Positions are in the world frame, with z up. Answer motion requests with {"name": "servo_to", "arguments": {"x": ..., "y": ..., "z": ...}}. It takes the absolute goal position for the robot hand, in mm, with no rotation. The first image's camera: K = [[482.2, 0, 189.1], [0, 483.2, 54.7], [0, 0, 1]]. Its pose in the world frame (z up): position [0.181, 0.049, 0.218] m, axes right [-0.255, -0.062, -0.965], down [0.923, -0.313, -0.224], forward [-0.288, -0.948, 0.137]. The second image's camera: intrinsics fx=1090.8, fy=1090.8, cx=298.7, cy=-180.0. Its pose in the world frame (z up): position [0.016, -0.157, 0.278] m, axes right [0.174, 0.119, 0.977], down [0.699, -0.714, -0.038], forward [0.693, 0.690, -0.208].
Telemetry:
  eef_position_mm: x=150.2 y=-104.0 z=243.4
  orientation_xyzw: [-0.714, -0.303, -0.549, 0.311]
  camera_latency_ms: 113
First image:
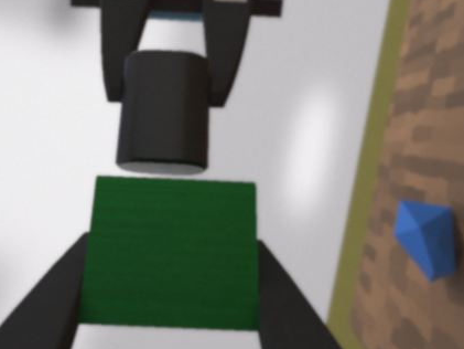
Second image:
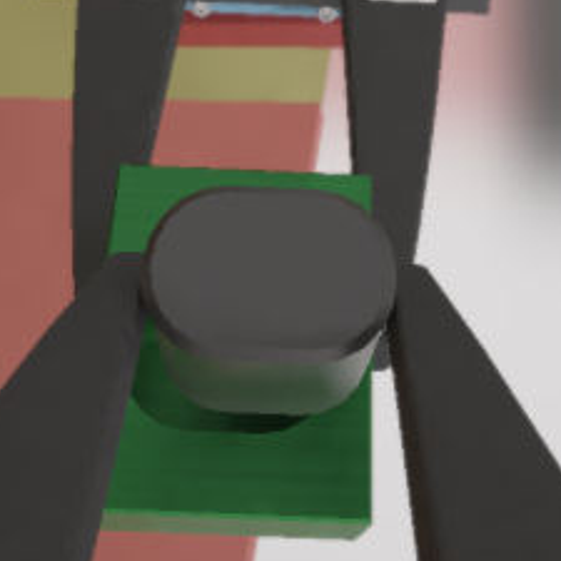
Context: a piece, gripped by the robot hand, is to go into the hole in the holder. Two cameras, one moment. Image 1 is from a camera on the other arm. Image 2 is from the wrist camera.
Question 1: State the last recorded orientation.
[-0.714, -0.303, -0.549, 0.311]
